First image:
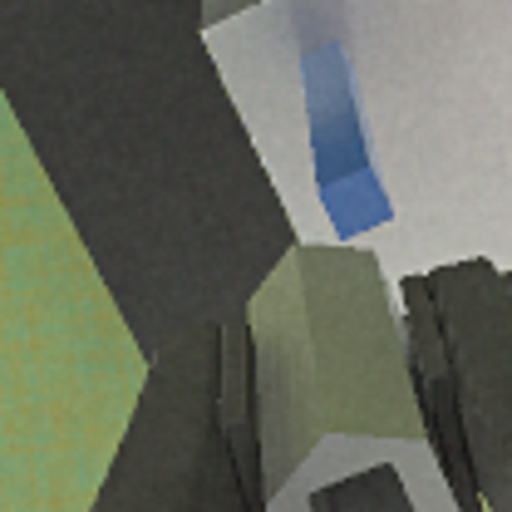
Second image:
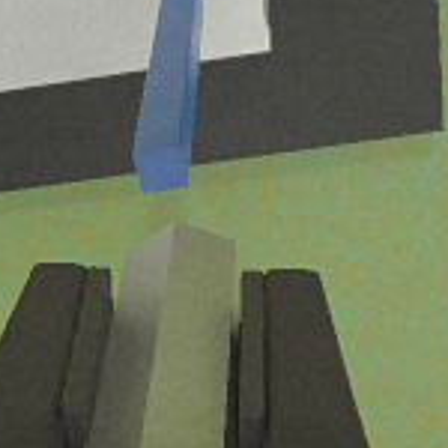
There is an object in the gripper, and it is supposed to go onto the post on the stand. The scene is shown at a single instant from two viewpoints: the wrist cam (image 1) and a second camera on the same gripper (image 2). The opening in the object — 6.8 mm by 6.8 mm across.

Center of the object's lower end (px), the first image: (325, 308)
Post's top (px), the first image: (356, 204)
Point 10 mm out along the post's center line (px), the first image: (361, 233)
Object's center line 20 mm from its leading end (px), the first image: (342, 398)
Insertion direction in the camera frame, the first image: [0.00, -0.38, 0.93]
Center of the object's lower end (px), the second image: (186, 273)
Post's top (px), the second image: (160, 170)
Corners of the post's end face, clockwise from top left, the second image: (131, 152), (179, 145), (188, 187), (142, 194)
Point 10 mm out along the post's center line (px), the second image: (155, 209)
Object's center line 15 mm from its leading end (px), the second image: (176, 351)
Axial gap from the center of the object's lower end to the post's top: 26 mm
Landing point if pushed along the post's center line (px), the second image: (195, 164)
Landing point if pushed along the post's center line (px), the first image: (314, 223)

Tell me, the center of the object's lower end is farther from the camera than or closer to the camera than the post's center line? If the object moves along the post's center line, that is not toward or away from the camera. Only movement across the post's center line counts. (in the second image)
Closer

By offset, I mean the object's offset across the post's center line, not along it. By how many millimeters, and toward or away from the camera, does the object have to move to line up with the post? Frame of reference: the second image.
1 mm away from the camera.

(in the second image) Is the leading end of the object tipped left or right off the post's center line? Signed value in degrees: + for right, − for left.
+1

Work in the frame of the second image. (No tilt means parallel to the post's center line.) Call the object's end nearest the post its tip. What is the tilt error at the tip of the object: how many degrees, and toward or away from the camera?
2° away from the camera

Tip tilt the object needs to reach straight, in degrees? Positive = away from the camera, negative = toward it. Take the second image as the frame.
-2°

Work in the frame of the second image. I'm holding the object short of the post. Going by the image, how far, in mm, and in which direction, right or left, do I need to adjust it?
5 mm, left

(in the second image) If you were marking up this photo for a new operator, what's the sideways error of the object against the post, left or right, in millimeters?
Right, 5 mm

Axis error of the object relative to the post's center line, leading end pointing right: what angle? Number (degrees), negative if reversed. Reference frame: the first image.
-1
